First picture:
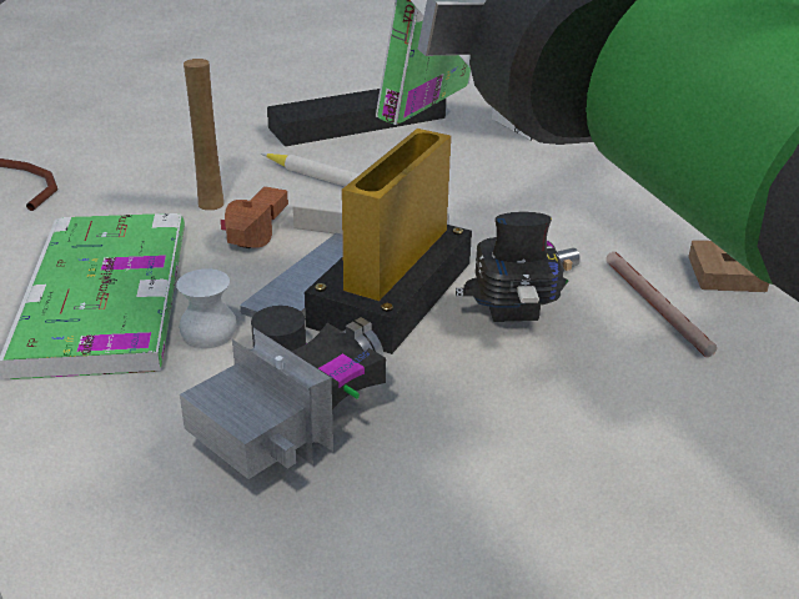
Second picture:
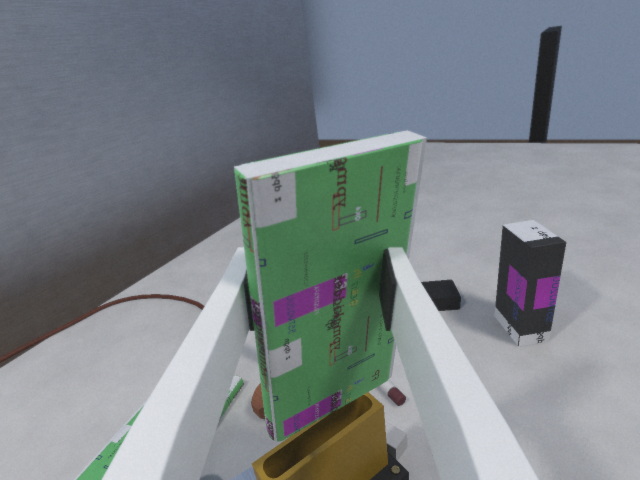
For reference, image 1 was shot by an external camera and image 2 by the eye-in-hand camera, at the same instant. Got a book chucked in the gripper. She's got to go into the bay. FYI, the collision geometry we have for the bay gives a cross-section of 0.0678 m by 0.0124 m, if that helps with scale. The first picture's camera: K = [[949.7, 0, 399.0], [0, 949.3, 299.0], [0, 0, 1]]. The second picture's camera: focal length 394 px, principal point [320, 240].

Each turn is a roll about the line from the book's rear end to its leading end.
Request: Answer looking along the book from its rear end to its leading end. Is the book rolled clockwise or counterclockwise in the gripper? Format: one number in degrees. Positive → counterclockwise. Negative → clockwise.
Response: +32
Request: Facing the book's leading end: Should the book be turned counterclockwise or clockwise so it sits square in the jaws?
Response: Counterclockwise
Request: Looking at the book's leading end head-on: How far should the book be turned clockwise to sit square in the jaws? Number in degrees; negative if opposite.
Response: -32
